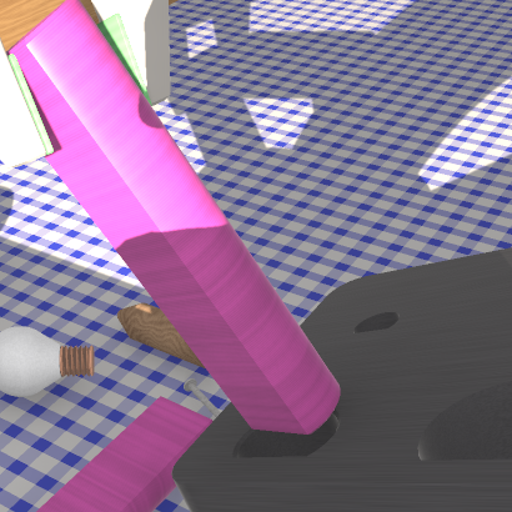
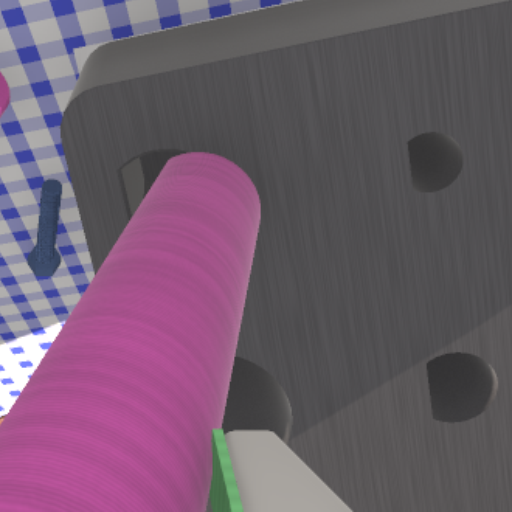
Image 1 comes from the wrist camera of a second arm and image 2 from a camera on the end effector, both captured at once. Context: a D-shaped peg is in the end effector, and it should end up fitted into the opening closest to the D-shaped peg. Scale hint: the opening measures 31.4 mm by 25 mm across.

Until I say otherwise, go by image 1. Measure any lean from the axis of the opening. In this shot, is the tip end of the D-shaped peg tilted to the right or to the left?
It's tilted to the right.
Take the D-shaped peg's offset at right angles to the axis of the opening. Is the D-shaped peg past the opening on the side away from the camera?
Yes
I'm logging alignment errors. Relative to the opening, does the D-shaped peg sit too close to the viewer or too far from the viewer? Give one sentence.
It sits too far from the viewer.
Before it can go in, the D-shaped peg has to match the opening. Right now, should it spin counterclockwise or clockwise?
counterclockwise
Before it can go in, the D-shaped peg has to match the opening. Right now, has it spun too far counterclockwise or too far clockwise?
clockwise
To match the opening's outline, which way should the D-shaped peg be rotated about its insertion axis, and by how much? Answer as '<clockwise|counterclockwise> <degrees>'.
counterclockwise 13
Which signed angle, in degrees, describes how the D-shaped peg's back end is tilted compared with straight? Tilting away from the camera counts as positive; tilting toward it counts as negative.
-5°
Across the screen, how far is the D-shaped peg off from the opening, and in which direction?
5.7 mm to the right
